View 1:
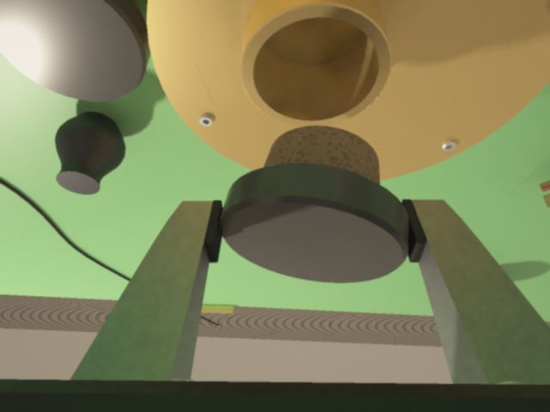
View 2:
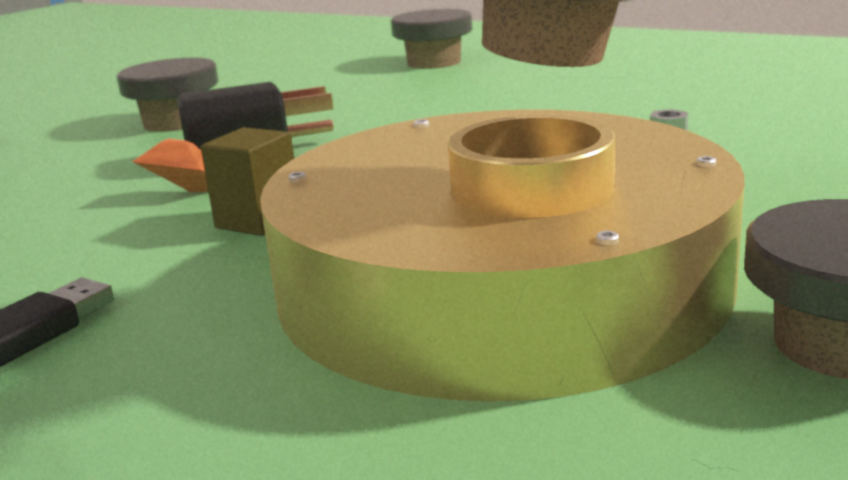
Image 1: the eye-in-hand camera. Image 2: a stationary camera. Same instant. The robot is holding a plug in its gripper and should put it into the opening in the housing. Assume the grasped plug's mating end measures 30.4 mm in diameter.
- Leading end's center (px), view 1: (322, 163)
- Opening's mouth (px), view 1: (315, 76)
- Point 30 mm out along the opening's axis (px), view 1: (321, 172)
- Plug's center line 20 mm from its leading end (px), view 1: (311, 231)
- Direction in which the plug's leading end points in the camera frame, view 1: [0.19, -0.85, 0.49]
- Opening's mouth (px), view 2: (530, 136)
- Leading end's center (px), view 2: (542, 49)
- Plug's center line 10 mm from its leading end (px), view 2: (548, 6)
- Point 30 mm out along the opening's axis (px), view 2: (526, 0)
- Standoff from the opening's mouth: 16.6 mm
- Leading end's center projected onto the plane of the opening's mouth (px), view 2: (543, 119)
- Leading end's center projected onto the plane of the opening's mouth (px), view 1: (319, 116)

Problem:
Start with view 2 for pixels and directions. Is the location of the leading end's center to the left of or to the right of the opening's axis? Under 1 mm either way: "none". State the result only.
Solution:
Right

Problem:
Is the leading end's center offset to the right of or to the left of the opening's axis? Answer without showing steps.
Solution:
Right

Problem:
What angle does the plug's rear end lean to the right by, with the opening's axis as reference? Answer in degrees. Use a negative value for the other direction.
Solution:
10

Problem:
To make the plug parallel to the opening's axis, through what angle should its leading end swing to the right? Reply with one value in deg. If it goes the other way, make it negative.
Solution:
10

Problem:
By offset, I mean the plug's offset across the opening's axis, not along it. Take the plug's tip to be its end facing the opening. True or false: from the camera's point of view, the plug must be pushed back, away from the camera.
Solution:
False

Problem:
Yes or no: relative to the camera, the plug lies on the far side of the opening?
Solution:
Yes

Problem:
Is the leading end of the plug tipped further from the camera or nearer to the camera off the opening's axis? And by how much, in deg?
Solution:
Further, 2°

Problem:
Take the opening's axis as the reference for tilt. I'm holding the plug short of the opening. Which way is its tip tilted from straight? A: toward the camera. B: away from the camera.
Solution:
B
